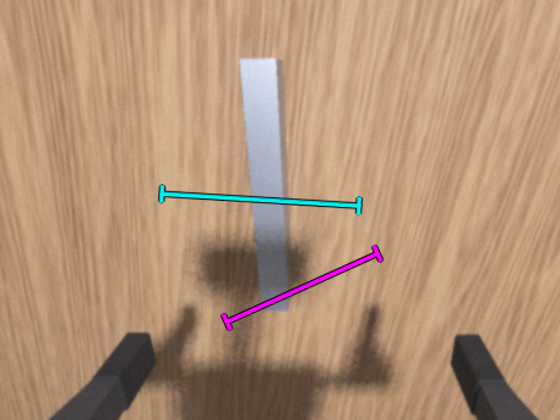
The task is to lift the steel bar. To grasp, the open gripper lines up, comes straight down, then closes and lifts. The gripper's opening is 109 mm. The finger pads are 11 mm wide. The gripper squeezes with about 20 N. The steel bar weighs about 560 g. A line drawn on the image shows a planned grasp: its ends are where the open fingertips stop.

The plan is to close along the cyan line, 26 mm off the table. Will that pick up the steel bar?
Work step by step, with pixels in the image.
Open fingertips: [161, 193] and [358, 205]
Way in: clear.
The fingers overlap it by 6 mm from their tips.
Width at the pads: 17 mm
Once gripped, the pads press on it head-on.
Weight: about 560 g
Center of mass: [271, 194], 0 mm horizontally from the middle of where it's gripped
The pads can hold that.
Answer: Yes.
